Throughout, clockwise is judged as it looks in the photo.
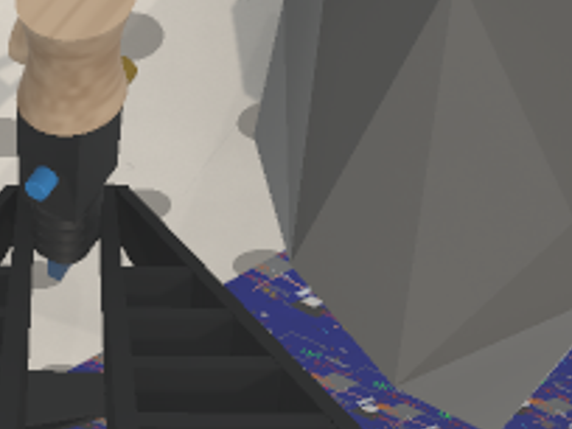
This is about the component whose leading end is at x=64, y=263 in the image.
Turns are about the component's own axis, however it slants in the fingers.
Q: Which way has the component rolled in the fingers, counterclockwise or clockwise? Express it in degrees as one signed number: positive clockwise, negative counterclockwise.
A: +29.8
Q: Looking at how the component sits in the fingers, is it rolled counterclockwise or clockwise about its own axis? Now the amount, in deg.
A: 29.8° clockwise
